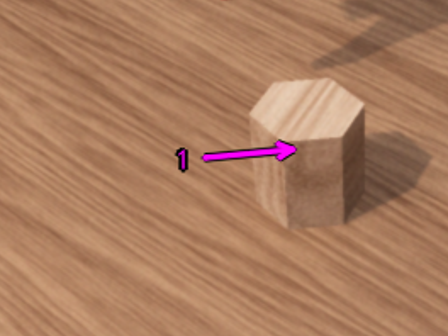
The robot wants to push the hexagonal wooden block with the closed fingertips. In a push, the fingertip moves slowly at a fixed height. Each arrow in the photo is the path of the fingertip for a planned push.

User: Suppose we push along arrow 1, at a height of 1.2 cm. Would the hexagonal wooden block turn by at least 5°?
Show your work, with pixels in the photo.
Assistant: The push goes from (205, 157) to (292, 149).
In the photo, it goes mostly right.
The center of mass is at (309, 154). Projected to the push's height, it's at (309, 171).
The push's line passes above the center of mass.
Pushing right, above the center of mass, turns it clockwise.
Answer: Yes
